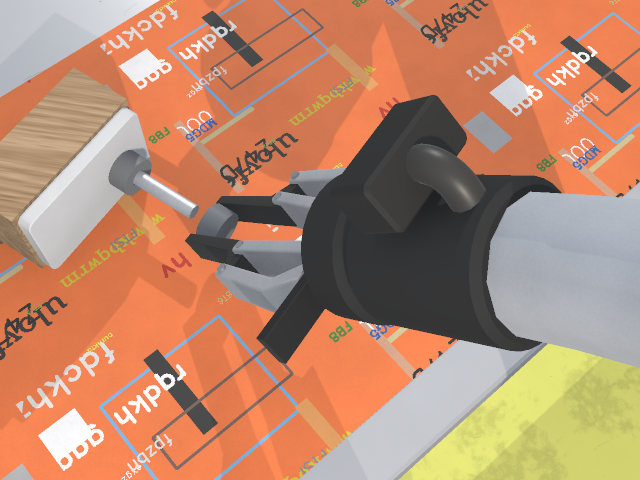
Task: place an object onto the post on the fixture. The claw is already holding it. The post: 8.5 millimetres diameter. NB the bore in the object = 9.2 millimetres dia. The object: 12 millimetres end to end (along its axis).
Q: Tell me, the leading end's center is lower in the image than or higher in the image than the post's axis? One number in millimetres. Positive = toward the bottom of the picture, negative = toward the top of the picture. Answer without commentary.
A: 0.1

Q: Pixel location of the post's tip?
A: [194, 212]

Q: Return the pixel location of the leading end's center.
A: [208, 221]

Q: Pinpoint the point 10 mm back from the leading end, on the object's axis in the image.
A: [223, 230]

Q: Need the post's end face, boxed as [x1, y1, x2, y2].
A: [189, 205, 199, 219]

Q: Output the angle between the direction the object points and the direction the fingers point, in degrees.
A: 42

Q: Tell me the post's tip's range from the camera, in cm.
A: 46.9 cm

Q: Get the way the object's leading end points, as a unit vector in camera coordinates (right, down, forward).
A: [-0.83, -0.50, 0.23]

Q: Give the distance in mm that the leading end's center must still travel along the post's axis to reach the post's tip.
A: 9.5 mm

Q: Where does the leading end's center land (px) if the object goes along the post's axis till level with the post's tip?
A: [194, 212]

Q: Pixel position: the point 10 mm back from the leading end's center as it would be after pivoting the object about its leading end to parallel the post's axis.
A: [223, 230]
